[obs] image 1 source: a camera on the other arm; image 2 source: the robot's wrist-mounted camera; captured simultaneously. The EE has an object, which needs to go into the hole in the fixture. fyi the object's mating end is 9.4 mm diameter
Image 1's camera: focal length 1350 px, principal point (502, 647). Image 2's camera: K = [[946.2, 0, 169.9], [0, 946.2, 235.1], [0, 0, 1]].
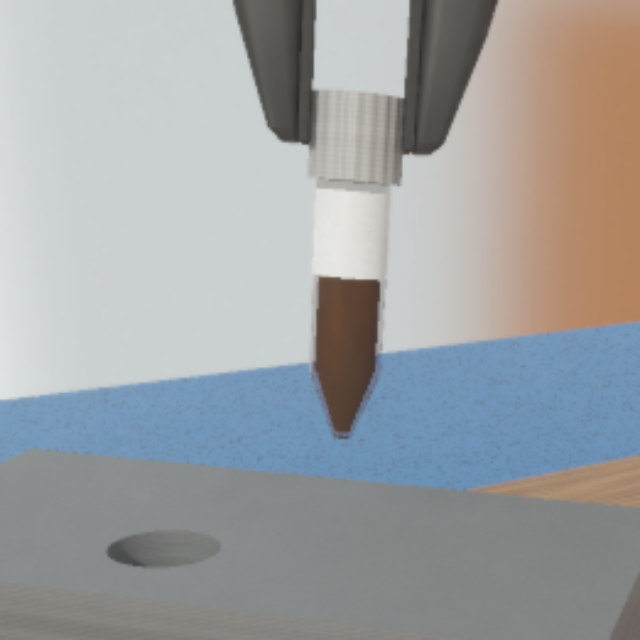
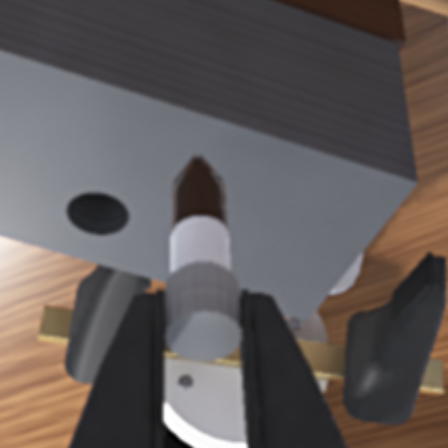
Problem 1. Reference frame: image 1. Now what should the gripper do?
Swing the object's back end 4° left and 5° towards the camera, pivoting on its tip. Shift the object 2.25 cm left and 2.24 cm towards the camera. Then guide it straight in.
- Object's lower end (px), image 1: (341, 437)
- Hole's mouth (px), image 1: (164, 548)
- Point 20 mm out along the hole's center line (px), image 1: (151, 379)
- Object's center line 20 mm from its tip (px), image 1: (349, 283)
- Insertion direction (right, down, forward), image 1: [-0.03, 0.92, 0.40]
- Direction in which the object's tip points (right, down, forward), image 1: [-0.09, 0.95, 0.30]
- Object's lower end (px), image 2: (197, 159)
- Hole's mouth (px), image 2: (97, 214)
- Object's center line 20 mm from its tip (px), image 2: (200, 233)
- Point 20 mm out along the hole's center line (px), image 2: (85, 289)
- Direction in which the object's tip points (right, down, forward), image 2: [0.00, -0.69, 0.73]
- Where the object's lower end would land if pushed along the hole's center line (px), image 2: (199, 132)
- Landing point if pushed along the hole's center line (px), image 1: (342, 488)
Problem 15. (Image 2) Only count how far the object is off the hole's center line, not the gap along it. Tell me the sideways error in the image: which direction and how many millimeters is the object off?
Right, 17.9 mm
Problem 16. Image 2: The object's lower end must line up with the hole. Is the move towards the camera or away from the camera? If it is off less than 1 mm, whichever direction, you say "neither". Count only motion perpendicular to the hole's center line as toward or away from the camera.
Away
